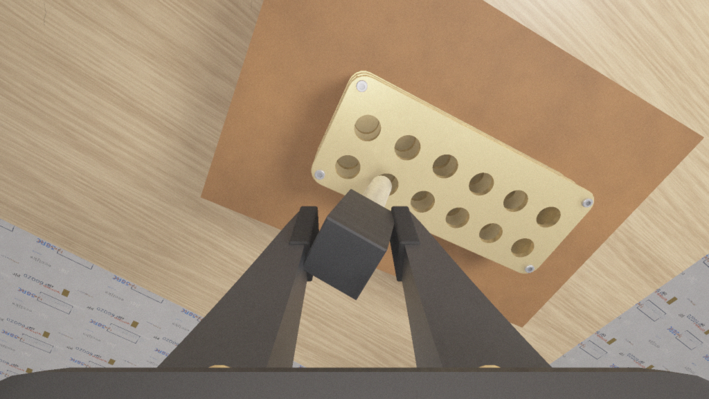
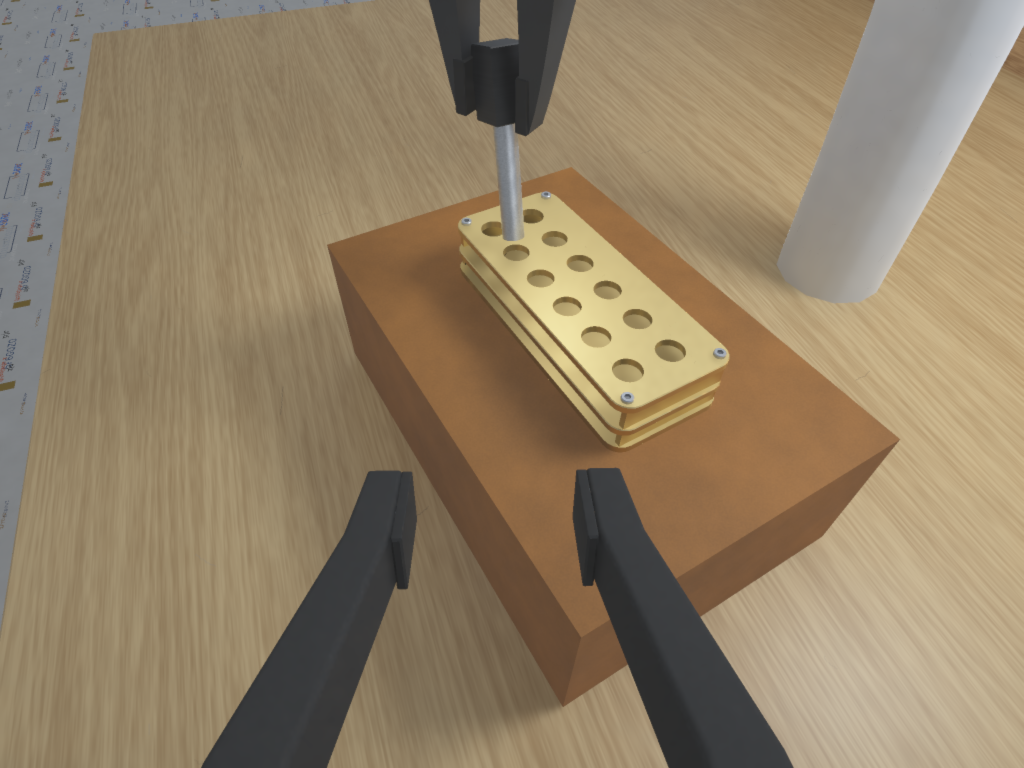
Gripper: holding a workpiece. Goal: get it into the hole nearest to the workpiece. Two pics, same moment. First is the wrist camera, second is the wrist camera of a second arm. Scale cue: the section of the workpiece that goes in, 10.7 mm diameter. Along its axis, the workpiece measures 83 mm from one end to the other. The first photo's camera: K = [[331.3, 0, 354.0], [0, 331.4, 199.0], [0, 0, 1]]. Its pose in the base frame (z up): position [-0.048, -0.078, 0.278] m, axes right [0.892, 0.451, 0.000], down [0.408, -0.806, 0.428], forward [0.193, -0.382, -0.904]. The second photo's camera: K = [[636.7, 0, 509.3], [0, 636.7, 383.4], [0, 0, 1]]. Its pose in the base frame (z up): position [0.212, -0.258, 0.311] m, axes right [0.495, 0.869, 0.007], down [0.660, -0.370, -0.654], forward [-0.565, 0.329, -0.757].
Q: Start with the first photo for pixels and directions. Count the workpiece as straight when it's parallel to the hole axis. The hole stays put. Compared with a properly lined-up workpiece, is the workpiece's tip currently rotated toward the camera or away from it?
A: The tip is rotated 11° away from the camera.
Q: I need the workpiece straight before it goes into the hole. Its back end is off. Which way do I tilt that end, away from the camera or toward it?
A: Away from the camera.
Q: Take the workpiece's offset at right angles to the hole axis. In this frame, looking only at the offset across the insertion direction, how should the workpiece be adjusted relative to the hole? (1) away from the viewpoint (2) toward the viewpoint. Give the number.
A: 1
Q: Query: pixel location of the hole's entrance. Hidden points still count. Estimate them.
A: (386, 185)
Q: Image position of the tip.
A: (381, 186)
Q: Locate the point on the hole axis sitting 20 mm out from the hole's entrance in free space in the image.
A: (389, 201)
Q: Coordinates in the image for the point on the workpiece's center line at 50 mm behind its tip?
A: (363, 218)
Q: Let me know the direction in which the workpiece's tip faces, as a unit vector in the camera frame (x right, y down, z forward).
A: [0.20, -0.27, 0.94]
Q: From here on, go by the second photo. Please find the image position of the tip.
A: (513, 236)
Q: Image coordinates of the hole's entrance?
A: (516, 252)
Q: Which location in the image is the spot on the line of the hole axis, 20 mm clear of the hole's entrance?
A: (516, 217)
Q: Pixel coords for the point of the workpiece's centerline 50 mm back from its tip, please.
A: (505, 128)
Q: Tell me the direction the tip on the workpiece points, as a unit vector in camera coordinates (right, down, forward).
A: [0.07, 0.82, 0.57]
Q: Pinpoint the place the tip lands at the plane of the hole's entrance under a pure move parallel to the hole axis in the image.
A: (513, 248)
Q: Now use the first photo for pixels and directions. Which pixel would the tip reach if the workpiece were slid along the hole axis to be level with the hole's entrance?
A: (380, 181)
